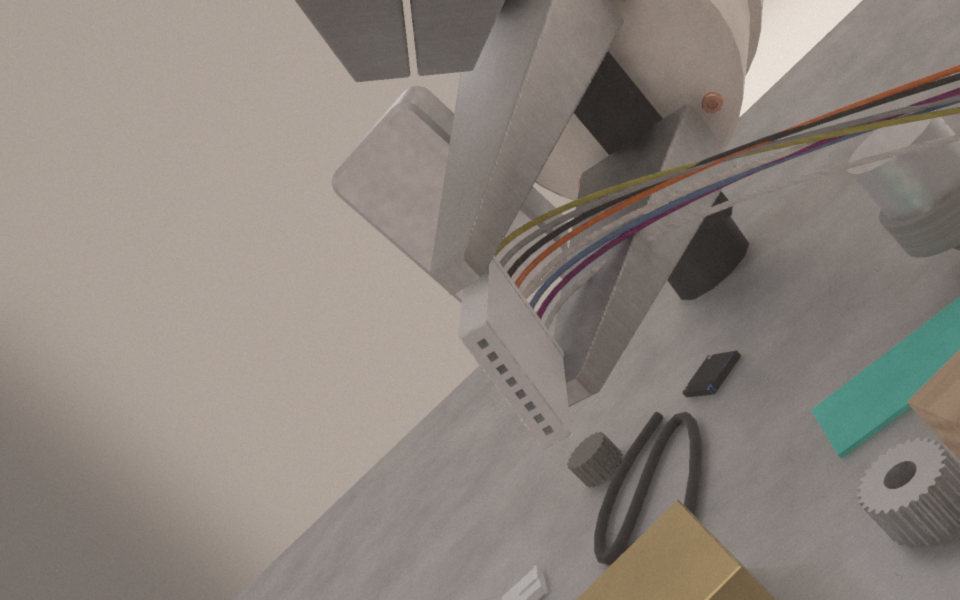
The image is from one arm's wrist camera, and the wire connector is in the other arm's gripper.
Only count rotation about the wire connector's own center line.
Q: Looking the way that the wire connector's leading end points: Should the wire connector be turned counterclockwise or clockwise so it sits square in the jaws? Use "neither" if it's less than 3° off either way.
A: clockwise
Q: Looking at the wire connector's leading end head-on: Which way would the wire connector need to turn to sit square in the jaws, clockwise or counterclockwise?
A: counterclockwise
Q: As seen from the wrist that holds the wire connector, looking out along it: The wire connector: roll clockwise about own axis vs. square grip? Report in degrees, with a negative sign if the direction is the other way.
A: -7.0
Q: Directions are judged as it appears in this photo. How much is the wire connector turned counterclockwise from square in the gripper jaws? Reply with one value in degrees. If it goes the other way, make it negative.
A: -7.0
